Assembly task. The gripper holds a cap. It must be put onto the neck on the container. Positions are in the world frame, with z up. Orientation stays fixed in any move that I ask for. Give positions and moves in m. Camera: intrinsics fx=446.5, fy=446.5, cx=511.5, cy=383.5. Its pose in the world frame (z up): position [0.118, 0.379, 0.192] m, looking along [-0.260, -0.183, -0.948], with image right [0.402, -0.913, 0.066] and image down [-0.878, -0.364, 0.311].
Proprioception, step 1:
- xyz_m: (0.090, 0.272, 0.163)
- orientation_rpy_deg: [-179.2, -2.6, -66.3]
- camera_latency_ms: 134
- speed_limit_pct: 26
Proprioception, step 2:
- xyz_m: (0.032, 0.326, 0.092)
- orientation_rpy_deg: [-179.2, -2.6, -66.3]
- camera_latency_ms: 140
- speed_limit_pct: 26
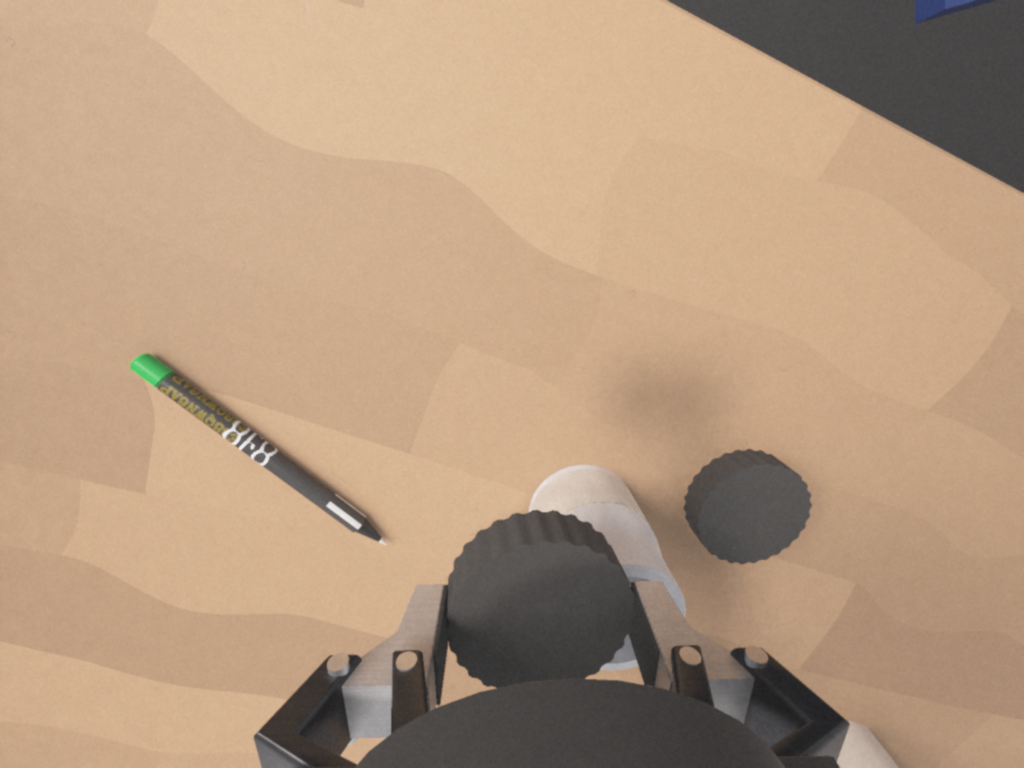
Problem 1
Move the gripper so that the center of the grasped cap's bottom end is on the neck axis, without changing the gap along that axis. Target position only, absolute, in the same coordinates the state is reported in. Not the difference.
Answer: (0.024, 0.290, 0.092)
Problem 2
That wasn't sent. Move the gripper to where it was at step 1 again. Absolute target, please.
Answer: (0.090, 0.272, 0.163)
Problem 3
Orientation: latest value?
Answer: [-179.2, -2.6, -66.3]
